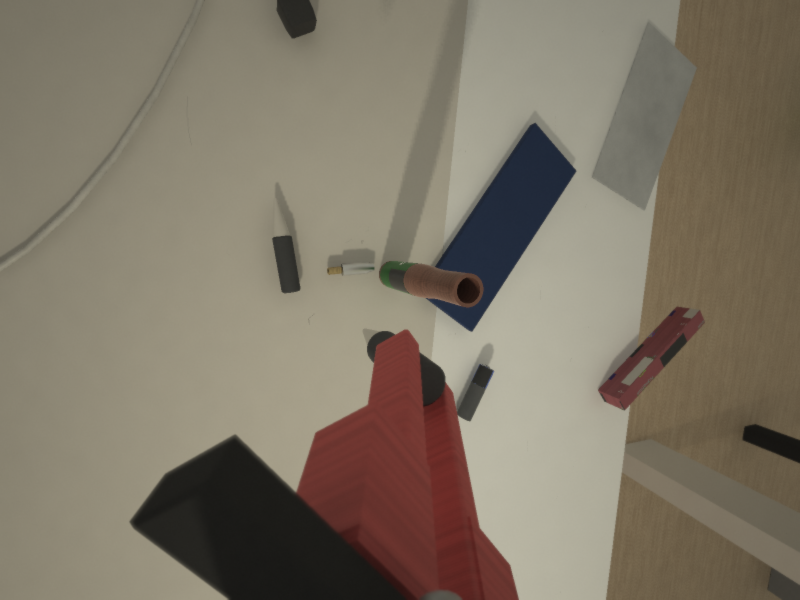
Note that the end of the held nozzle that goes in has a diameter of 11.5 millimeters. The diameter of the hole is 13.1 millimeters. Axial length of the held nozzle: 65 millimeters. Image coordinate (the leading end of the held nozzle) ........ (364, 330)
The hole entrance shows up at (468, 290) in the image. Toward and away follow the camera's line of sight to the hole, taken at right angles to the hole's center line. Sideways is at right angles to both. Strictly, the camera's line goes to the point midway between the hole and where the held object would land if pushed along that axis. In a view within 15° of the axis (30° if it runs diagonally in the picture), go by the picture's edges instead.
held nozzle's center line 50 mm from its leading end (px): (406, 368)
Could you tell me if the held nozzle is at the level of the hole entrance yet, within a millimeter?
yes
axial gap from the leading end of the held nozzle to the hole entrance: 0 mm
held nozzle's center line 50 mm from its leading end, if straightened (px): (403, 364)
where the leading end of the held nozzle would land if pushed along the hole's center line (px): (364, 330)
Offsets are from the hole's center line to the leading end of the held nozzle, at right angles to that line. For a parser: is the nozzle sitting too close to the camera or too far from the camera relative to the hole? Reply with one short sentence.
It is too close to the camera.
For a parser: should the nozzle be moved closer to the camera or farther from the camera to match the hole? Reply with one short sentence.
It should be moved farther from the camera.
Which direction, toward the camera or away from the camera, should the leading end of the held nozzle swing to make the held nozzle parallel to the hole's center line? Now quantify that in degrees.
away, 1.6°
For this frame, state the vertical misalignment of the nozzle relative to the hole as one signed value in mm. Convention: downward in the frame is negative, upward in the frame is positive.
-36 mm
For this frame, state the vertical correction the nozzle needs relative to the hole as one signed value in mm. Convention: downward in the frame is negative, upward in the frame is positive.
+36 mm
